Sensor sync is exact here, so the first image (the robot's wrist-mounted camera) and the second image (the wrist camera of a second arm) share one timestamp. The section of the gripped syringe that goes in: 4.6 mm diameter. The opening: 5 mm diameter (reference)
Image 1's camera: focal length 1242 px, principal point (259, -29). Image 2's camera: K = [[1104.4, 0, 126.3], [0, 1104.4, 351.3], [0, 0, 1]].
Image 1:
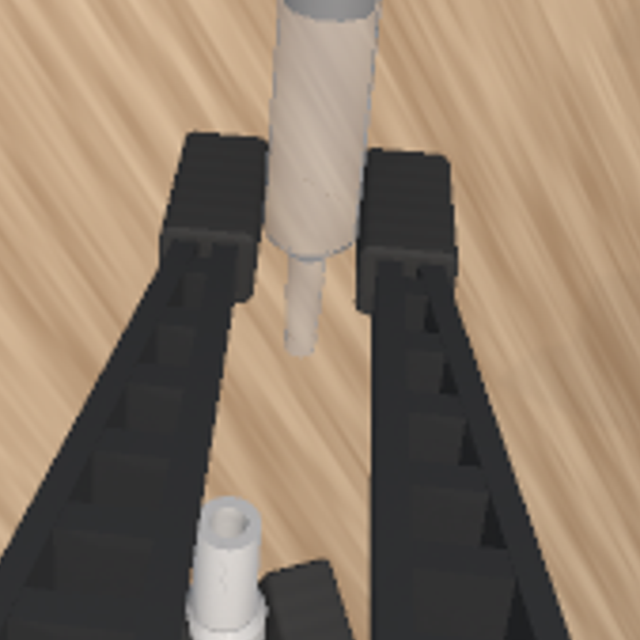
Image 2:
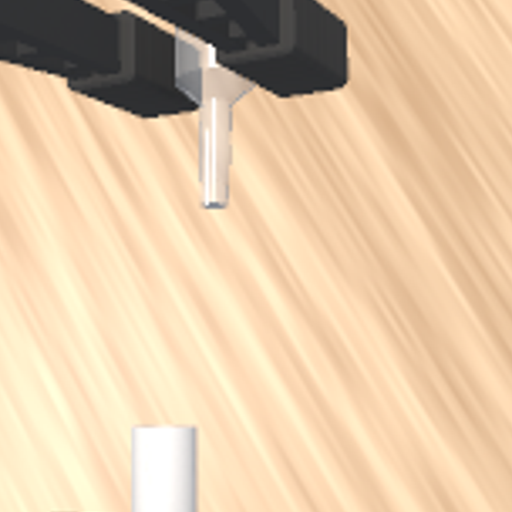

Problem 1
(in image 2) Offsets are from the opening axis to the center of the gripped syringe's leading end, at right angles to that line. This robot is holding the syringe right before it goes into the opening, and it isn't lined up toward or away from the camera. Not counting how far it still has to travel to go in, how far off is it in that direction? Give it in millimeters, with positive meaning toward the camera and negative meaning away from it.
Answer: +2.6 mm
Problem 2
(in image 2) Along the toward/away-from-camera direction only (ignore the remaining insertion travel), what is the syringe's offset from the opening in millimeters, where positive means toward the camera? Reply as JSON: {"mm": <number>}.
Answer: {"mm": 2.6}
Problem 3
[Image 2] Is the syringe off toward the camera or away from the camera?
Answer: toward the camera
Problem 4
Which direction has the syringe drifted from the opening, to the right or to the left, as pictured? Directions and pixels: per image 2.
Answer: It has drifted to the right.
